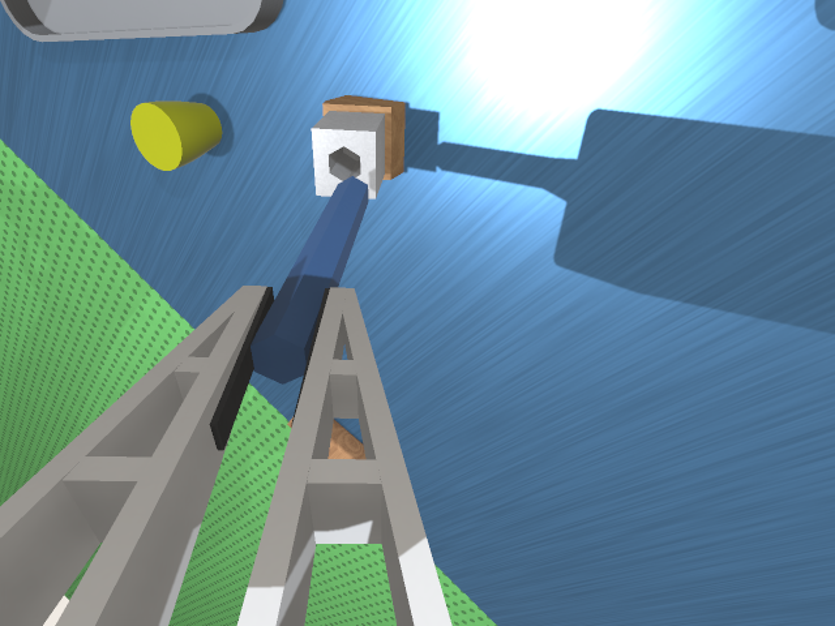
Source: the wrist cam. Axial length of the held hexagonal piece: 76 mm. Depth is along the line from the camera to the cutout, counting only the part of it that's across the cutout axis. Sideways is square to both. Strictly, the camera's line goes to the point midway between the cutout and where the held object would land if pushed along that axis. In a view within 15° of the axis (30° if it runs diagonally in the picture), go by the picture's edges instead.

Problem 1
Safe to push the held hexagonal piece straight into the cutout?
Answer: Not yet. Move the held hexagonal piece 5.9 mm to the left and 1.5 mm nearer to the camera. Then push it straight in.
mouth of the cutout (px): (344, 164)
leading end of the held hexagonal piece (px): (353, 192)
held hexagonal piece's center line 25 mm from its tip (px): (337, 228)
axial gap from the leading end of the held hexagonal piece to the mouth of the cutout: 12.0 mm
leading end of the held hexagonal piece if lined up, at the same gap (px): (337, 177)
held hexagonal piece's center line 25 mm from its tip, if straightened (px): (336, 227)
